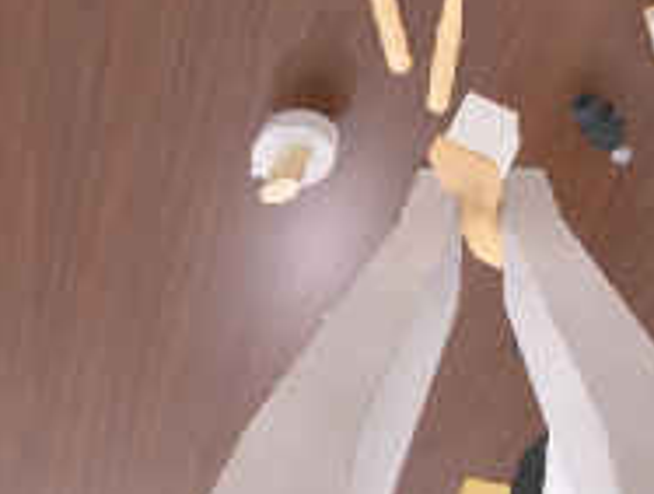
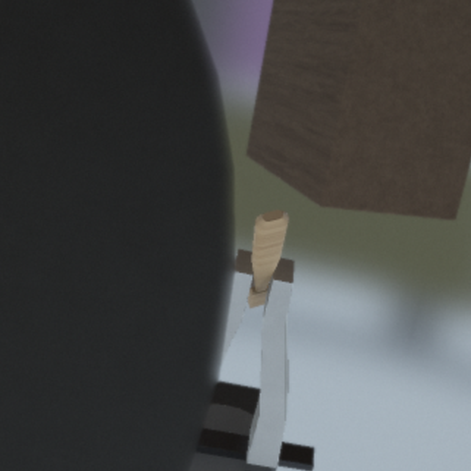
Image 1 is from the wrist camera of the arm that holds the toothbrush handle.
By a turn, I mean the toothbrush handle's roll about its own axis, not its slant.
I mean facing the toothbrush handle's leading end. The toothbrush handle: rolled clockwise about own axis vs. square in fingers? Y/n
No
